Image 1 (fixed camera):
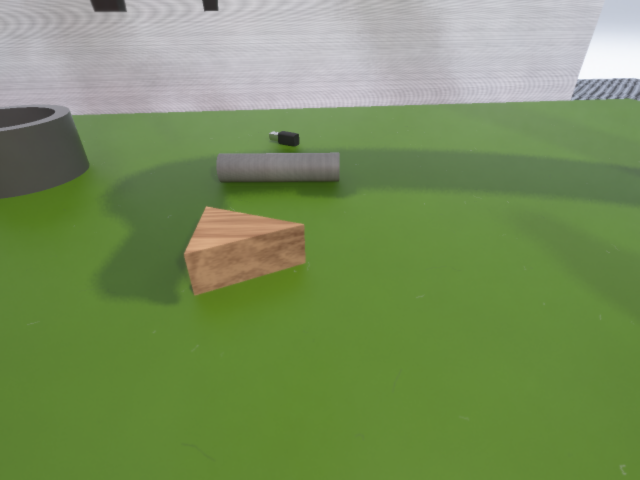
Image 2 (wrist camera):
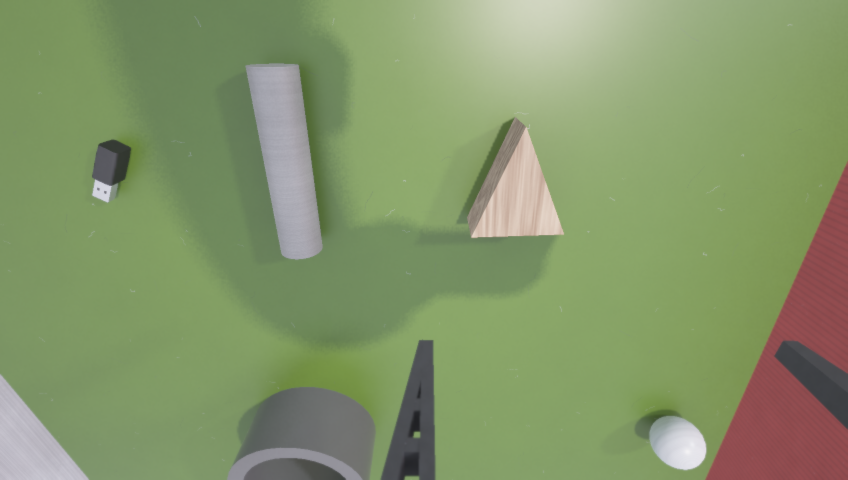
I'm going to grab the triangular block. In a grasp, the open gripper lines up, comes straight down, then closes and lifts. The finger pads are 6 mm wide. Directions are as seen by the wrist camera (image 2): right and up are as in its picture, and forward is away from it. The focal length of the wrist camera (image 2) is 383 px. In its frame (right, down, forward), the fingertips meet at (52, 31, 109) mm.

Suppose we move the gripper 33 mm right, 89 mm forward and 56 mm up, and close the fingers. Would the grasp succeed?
No.

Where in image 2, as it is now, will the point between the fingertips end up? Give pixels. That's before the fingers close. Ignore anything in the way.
(587, 190)
